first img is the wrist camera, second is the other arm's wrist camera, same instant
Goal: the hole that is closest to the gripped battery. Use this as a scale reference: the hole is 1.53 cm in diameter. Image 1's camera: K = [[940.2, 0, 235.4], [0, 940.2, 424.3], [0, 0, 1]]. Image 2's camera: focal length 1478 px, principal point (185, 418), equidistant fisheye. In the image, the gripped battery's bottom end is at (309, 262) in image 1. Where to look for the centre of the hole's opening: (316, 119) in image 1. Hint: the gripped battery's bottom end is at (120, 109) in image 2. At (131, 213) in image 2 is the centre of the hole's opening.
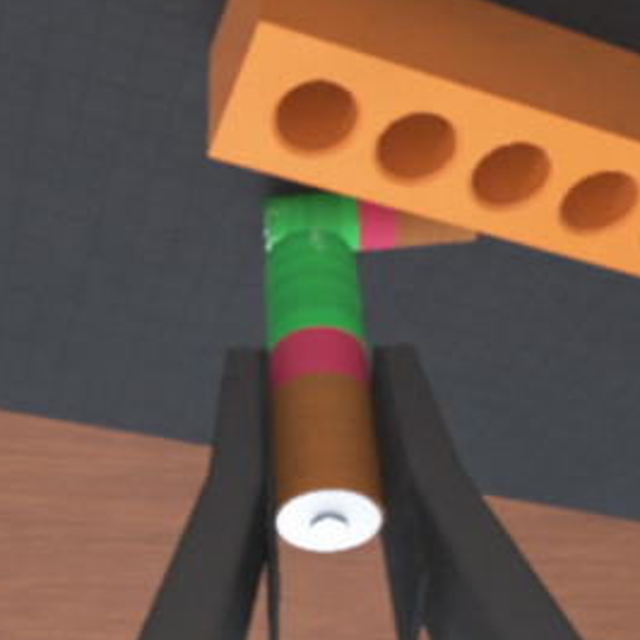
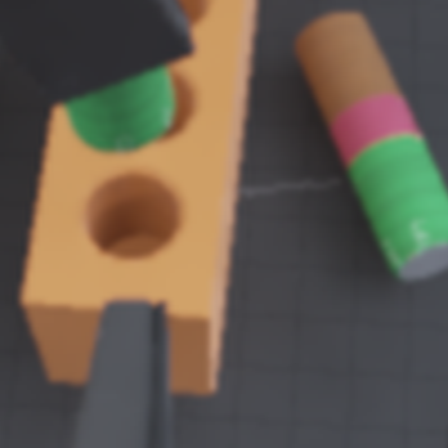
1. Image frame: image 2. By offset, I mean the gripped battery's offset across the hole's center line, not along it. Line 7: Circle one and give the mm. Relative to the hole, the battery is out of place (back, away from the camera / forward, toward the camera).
Forward, toward the camera, 3.2 mm
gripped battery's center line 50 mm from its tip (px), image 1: (328, 521)
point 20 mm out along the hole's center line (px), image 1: (323, 190)
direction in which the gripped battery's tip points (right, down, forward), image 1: [0.00, -0.76, 0.65]
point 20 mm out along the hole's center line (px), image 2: (121, 151)
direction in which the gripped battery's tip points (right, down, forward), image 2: [0.09, 0.29, 0.95]
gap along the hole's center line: 37.2 mm
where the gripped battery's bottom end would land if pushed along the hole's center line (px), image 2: (138, 230)
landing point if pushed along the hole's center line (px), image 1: (299, 122)
